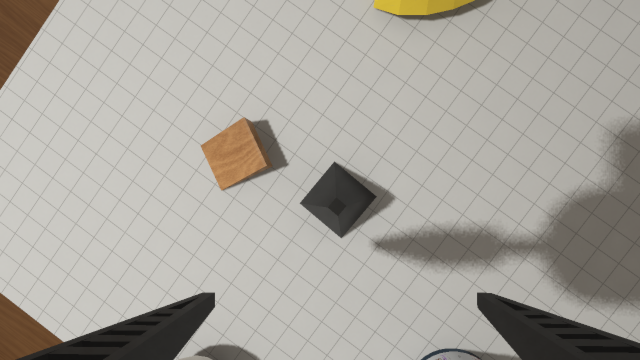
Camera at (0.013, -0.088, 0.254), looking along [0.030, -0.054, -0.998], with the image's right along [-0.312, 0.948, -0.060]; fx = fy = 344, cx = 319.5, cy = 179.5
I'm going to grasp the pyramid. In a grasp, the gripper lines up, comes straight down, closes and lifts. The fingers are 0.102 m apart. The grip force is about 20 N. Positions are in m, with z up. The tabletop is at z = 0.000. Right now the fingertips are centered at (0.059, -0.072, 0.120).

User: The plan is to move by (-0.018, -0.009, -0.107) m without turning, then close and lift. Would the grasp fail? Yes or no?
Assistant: Yes
